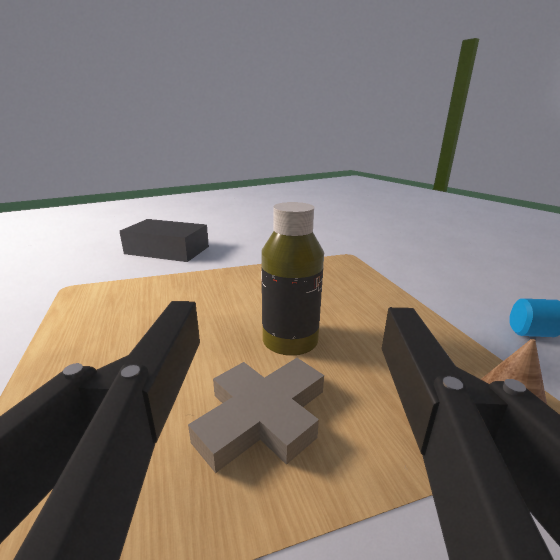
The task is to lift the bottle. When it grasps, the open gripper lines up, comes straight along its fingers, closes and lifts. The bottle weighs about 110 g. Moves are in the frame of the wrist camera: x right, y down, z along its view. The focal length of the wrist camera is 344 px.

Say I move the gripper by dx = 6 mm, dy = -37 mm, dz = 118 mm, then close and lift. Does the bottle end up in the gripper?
Yes

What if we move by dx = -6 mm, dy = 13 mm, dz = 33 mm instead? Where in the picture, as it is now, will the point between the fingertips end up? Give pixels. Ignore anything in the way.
(275, 344)

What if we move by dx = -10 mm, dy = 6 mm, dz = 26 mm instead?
(267, 332)
